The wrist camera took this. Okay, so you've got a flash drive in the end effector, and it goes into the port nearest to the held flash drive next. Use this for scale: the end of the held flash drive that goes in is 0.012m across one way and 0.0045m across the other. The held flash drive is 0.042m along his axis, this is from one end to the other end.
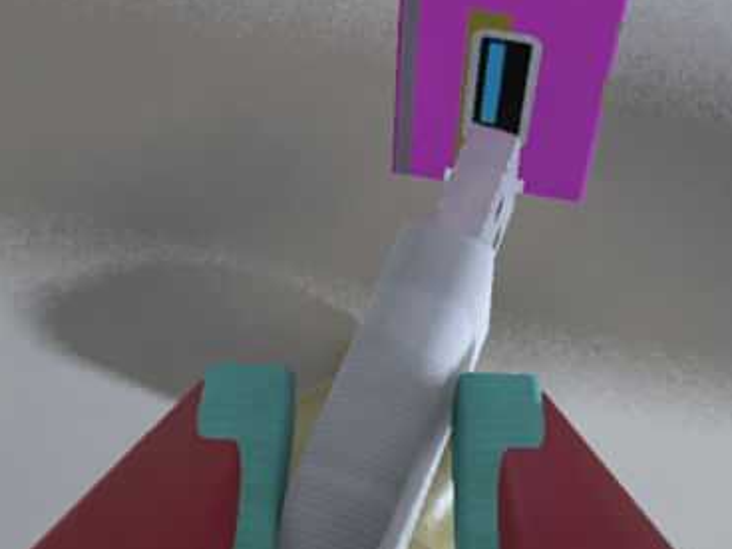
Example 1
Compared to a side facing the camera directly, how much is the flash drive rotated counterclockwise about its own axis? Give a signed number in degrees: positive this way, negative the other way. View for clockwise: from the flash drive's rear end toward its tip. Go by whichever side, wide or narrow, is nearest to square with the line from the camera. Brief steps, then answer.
Across its tip, its midline runs from x=470, y=159 to x=517, y=173
Square to the camera, that would run from x=471, y=157 to x=517, y=175
So it's rolled about 10° counterclockwise
Final answer: 10
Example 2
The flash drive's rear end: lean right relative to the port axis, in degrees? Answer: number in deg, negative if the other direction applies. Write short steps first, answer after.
Tip at x=494, y=166
30 mm back along its center line: x=373, y=466
If it were straight, that would be at x=444, y=443
The difference has a component of 67.1 px left
At about 13.13 px/mm, that's 67.1 / 13.13 = 5.1 mm
Its rear end leans asin(5.1 / 30) = 10° that way, so its tip points right
Final answer: -10
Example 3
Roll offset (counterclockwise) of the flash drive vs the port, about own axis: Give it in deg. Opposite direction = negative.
1
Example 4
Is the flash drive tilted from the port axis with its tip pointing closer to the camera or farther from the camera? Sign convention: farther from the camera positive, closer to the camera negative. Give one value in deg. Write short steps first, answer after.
If it were straight, the flash drive would be seen about 43° from end-on
It's seen about 58° from end-on
Its rear end leans 58 - 43 = 15° farther from the camera, so its tip points closer to the camera
Final answer: -15
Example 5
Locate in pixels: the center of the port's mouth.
x=500, y=91
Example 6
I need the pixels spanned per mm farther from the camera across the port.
8.1
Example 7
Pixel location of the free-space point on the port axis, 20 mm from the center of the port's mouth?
x=472, y=240
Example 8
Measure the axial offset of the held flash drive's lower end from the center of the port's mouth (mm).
10.0 mm
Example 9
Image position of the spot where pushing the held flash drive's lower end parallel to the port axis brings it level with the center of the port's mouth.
x=506, y=96
